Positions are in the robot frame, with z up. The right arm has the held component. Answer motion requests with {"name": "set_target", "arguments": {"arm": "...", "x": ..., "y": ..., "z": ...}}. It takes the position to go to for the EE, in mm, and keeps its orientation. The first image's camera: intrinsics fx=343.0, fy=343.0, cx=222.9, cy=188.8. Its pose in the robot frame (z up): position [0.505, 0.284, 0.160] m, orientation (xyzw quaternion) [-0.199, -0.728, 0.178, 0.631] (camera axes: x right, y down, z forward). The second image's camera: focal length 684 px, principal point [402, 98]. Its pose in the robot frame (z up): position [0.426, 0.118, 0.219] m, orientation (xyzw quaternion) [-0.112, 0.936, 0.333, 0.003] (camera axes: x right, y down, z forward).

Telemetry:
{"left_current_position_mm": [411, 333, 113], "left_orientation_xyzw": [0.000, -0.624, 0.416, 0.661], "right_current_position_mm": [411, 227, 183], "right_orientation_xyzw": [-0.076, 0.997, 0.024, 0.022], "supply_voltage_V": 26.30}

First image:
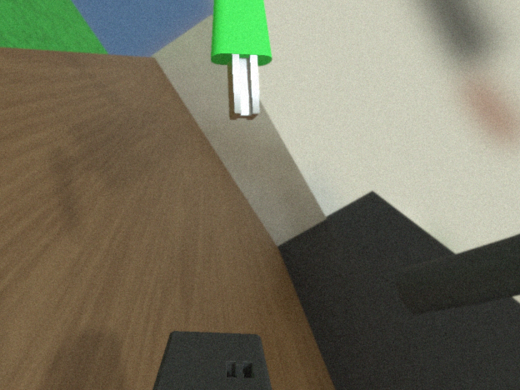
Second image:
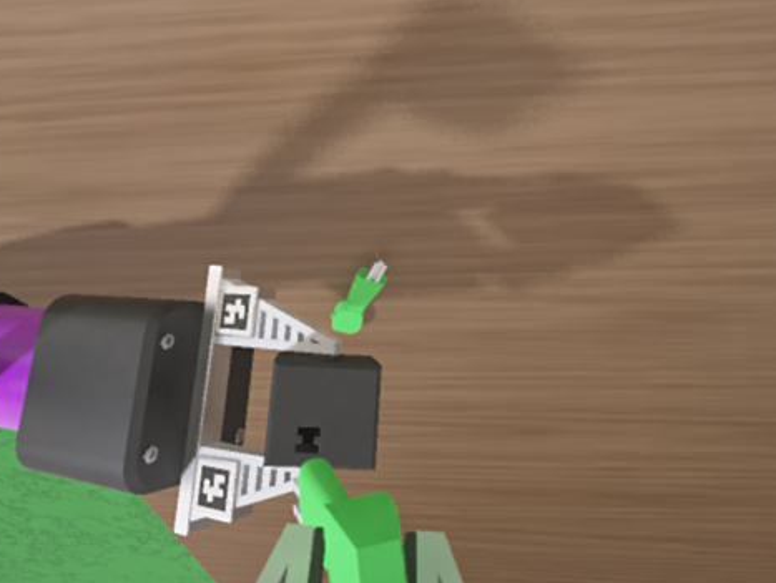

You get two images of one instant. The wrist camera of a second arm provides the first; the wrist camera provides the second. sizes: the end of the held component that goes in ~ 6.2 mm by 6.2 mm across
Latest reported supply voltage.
26.30 V

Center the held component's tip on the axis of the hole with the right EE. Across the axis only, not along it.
{"name": "set_target", "arguments": {"arm": "right", "x": 411, "y": 228, "z": 185}}
